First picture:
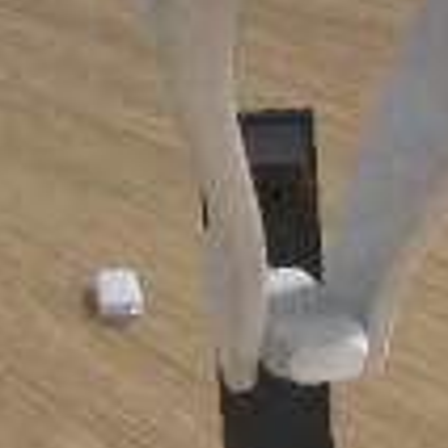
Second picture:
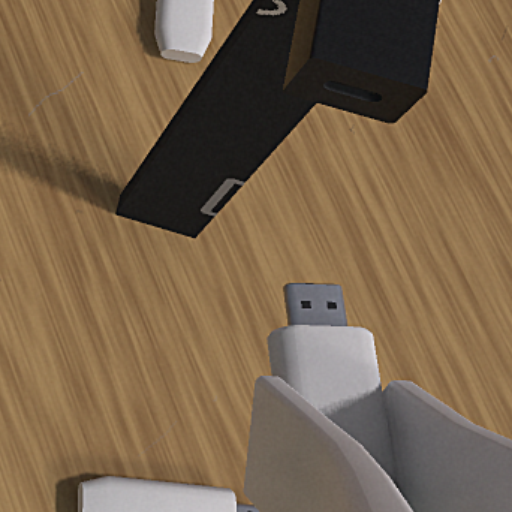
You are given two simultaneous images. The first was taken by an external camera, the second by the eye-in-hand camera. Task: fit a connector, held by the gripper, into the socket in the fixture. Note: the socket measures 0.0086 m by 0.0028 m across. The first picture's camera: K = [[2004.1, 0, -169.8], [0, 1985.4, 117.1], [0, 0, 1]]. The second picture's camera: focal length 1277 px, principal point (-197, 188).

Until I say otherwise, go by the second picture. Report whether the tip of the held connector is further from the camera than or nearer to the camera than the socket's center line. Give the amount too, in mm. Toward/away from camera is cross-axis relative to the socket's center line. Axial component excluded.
3.8 mm further
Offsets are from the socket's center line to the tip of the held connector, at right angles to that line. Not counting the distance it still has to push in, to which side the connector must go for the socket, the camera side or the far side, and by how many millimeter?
To the camera side, 3.8 mm.
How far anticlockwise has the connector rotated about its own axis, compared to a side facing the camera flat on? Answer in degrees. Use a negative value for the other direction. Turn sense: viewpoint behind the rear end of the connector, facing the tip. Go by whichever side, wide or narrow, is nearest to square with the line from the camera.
-24
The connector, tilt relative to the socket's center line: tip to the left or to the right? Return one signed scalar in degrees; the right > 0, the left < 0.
-16
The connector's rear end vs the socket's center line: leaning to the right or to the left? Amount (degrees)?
16 degrees right
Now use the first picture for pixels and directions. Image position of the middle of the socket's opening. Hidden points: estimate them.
(254, 197)
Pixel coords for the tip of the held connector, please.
(251, 278)
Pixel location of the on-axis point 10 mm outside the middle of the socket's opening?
(252, 214)
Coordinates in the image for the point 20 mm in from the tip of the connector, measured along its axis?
(286, 317)
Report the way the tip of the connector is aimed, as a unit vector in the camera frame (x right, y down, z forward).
[-0.05, -0.20, 0.98]
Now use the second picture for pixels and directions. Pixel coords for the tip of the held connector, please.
(312, 285)
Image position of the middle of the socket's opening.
(352, 91)
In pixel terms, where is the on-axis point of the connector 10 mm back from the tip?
(322, 353)
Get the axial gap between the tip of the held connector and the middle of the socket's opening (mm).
30.4
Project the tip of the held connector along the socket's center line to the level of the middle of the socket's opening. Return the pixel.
(342, 103)
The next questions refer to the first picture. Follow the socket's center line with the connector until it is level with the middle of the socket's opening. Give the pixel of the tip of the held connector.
(256, 220)
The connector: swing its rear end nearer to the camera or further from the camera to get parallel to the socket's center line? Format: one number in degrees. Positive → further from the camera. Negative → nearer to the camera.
4
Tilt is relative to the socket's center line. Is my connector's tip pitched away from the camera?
Yes.
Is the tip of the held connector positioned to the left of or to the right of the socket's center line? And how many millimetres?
0.8 mm right
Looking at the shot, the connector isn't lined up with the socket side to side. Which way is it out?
Right
